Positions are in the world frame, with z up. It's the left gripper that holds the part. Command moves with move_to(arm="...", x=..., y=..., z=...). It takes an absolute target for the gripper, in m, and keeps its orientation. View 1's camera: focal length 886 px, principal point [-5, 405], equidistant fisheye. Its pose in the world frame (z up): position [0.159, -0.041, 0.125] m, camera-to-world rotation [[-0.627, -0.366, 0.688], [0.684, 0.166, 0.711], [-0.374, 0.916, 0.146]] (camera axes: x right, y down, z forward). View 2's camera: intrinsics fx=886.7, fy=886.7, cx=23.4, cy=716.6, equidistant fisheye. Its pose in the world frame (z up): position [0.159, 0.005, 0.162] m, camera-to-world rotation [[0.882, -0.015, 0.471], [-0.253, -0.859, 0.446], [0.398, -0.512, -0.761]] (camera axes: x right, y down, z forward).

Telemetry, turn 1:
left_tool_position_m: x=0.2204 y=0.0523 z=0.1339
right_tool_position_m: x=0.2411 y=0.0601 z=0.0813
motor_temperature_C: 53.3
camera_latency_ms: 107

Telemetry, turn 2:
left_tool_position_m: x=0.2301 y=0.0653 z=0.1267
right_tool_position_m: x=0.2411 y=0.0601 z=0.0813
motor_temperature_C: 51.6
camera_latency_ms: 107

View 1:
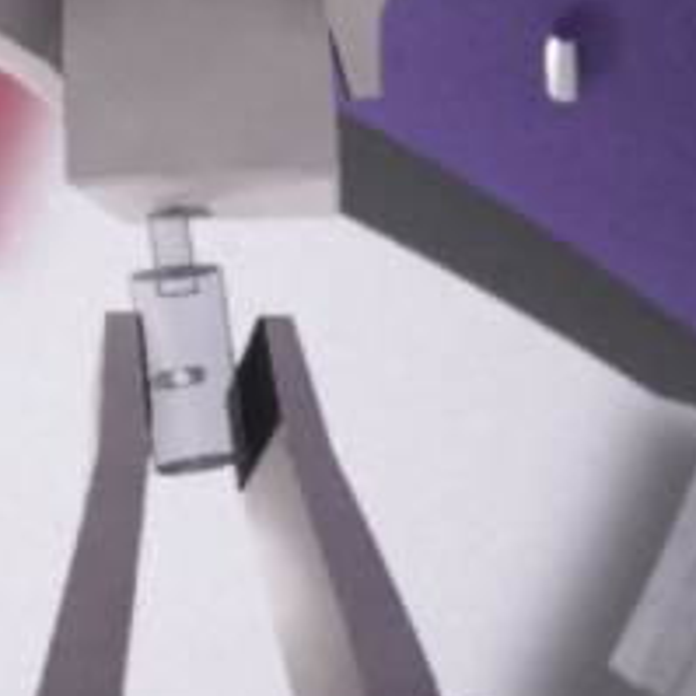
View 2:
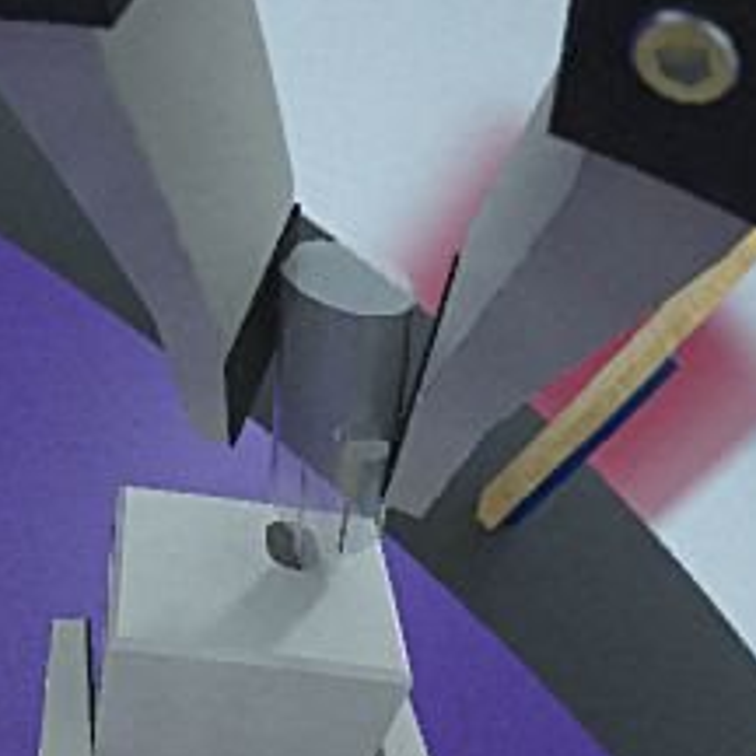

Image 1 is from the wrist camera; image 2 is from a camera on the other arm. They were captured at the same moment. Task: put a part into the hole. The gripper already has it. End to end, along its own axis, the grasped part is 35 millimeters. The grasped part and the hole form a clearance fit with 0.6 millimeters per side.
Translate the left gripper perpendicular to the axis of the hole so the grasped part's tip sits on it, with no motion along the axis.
move_to(arm="left", x=0.2286, y=0.0684, z=0.1255)
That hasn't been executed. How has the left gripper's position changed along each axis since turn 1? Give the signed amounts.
x=0.0097 y=0.0130 z=-0.0072
